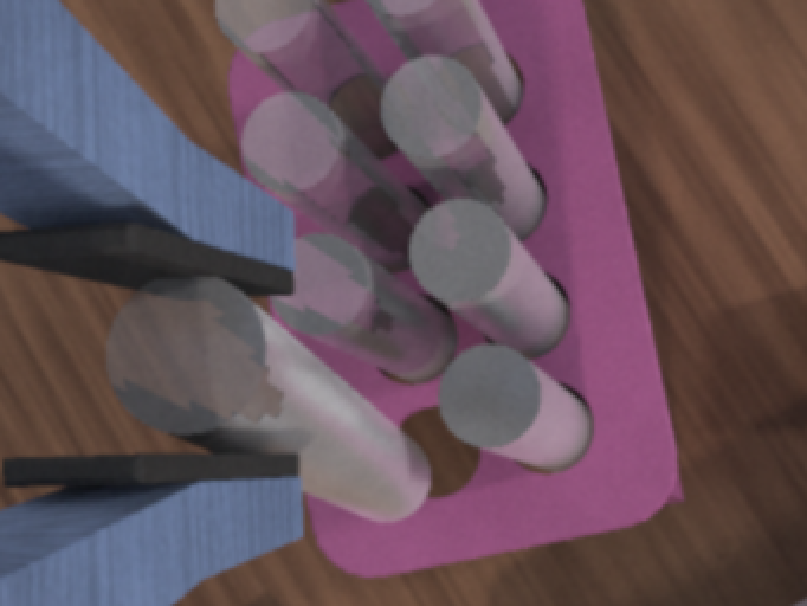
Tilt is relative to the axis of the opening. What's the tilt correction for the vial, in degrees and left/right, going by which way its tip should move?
4° right
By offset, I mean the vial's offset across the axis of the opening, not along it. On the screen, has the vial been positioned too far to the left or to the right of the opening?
It has been positioned too far to the left.
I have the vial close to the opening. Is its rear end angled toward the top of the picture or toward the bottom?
Top
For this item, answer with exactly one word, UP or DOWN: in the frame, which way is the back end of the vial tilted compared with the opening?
UP
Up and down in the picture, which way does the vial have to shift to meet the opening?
Up
